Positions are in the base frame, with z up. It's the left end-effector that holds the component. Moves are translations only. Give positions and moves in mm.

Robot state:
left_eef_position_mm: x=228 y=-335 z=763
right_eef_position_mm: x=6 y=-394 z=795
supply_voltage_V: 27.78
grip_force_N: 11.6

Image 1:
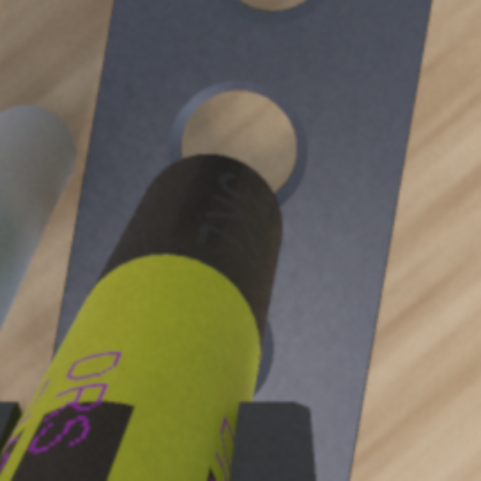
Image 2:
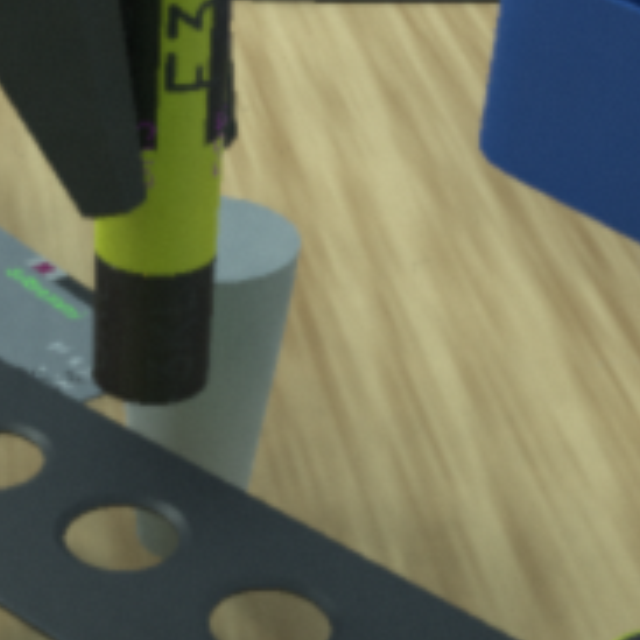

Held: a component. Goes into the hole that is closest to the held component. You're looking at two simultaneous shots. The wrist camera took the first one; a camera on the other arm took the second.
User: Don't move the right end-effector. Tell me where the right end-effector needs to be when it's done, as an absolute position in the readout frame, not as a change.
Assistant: x=6 y=-394 z=795
